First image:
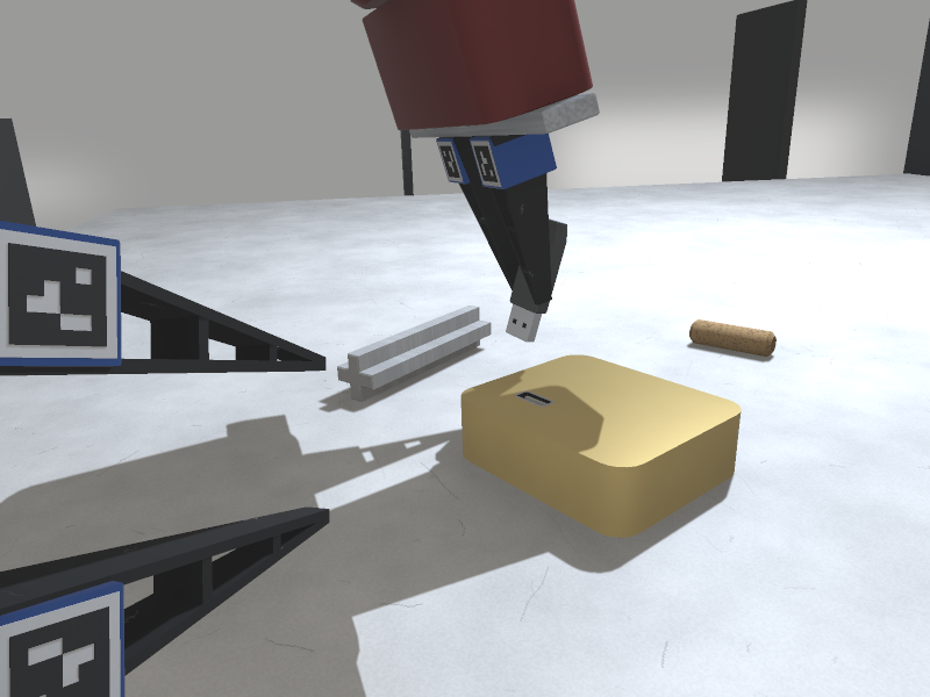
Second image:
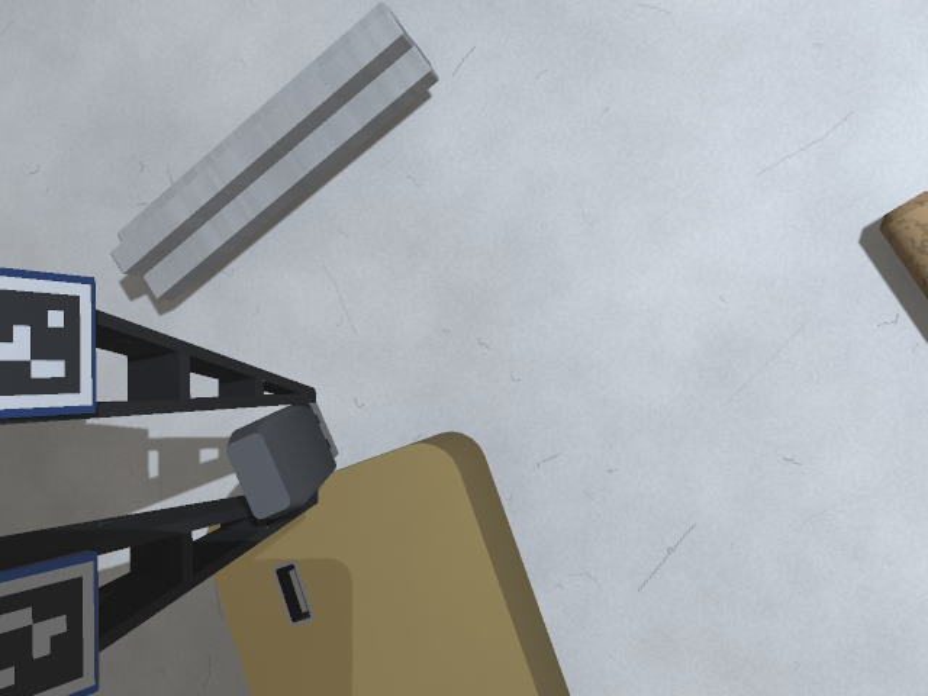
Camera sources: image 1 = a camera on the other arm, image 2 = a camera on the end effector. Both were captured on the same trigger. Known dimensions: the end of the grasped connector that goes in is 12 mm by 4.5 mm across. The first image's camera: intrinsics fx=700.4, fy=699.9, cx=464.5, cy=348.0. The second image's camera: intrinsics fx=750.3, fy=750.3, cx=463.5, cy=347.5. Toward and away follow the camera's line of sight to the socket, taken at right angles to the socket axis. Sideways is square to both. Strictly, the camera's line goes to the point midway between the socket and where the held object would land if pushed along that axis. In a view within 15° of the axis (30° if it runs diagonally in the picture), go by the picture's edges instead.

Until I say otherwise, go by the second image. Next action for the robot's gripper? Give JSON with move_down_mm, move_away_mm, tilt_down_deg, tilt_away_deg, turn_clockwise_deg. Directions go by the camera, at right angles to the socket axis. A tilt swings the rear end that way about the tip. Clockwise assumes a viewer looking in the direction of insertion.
{"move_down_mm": 29.1, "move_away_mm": 26.1, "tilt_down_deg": -8, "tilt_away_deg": 14, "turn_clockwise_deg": 3}

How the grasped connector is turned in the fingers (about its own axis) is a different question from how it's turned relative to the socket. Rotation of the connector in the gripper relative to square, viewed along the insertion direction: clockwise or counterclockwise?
Counterclockwise

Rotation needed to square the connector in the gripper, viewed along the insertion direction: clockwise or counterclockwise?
Clockwise
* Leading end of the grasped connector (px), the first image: (519, 337)
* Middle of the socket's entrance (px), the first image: (534, 398)
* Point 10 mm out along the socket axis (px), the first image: (534, 371)
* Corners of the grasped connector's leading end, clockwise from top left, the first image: (504, 332), (512, 332), (534, 342), (526, 342)
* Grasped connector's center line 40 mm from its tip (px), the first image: (547, 236)
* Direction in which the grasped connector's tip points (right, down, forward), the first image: [-0.24, 0.94, 0.25]
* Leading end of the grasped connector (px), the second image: (318, 431)
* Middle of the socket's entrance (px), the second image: (293, 593)
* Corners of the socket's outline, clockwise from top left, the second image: (275, 569), (293, 563), (311, 617), (292, 623)
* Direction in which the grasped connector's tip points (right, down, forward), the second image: [-0.01, -0.03, 1.00]
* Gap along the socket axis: 9.3 mm
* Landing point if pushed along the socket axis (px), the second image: (337, 427)
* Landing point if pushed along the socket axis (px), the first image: (519, 359)
